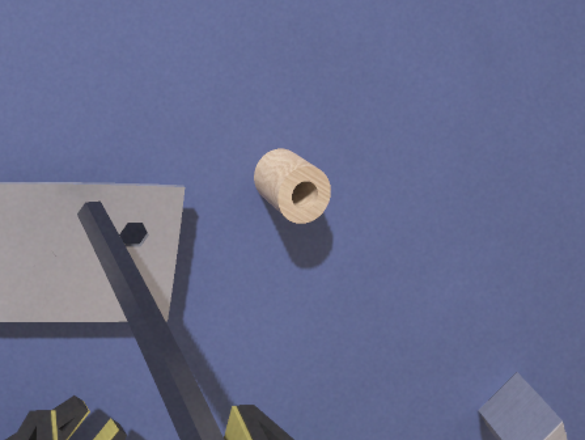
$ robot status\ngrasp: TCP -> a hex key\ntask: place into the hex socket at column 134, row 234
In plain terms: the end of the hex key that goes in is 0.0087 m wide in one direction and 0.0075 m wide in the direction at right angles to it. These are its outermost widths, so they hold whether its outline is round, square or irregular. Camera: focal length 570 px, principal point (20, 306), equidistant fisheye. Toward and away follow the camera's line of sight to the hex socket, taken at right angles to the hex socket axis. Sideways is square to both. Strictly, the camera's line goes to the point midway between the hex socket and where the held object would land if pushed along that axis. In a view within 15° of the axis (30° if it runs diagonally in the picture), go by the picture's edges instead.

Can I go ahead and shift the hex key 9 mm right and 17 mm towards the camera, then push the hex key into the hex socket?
No. That move goes the wrong way. Swing the hex key's rear end 5 deg left and 16 deg towards the camera, pivoting on its tip. Move the hex key 9 mm right and 17 mm away from the camera. Then push it straight in.
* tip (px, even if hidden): (91, 212)
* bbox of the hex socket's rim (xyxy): [120, 222, 148, 247]
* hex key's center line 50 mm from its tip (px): (155, 339)
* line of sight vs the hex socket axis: 25 deg
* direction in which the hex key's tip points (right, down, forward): [-0.19, -0.67, 0.72]
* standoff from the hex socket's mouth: 12 mm
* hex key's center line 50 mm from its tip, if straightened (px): (118, 299)
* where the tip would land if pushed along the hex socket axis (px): (86, 198)
